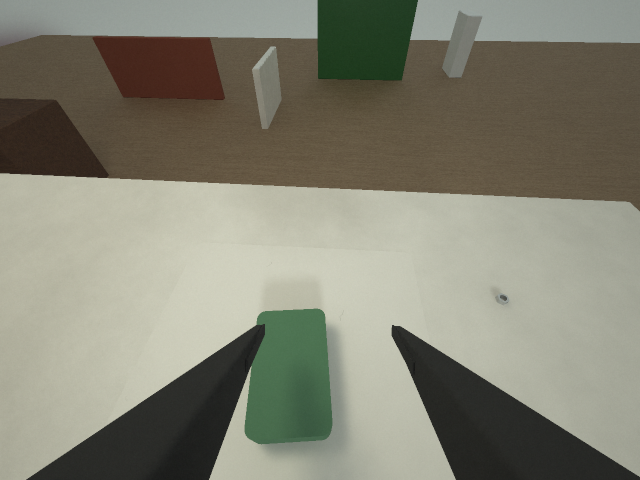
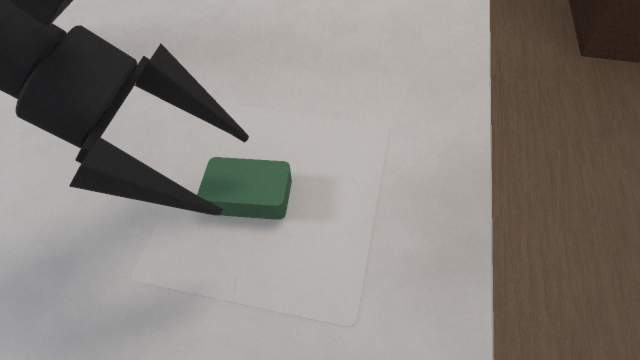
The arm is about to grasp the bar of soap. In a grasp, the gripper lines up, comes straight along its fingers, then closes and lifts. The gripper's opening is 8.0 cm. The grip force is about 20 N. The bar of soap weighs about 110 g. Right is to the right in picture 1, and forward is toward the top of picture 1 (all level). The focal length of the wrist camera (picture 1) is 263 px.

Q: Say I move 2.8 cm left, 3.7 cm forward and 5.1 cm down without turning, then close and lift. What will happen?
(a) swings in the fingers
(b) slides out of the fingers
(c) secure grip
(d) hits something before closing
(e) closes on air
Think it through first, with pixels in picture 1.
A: Open fingertips: (247, 312) and (339, 313)
Their height above the table: 2.2 cm
Way in: clear.
The fingers overlap it by 1.0 cm from their tips.
Width at the pads: 5.7 cm
Once gripped, the pads press on it head-on.
Weight: about 110 g
Center of mass: (291, 369)
The pads can hold that.
Answer: c

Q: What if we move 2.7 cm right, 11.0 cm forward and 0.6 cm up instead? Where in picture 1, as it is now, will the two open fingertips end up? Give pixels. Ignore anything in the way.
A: (311, 207) and (400, 207)

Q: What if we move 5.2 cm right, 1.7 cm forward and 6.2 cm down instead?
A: (340, 340) and (435, 341)

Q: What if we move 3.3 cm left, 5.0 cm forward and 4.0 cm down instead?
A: (242, 292) and (334, 293)

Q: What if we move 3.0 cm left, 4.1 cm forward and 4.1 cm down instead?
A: (243, 302) and (337, 303)

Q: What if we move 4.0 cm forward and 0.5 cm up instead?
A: (271, 272) and (382, 272)

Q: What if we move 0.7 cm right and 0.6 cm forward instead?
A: (276, 320) and (400, 321)

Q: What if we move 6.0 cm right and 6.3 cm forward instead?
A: (351, 252) and (452, 252)

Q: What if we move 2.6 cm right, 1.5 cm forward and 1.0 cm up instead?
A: (306, 299) and (430, 300)
